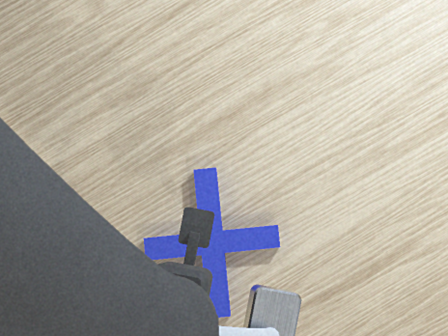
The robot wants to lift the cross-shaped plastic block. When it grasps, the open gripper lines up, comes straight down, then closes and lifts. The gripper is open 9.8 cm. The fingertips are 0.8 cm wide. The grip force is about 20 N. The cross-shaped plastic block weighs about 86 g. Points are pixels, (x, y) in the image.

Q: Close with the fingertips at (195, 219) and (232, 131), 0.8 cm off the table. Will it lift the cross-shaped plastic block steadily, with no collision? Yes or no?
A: No
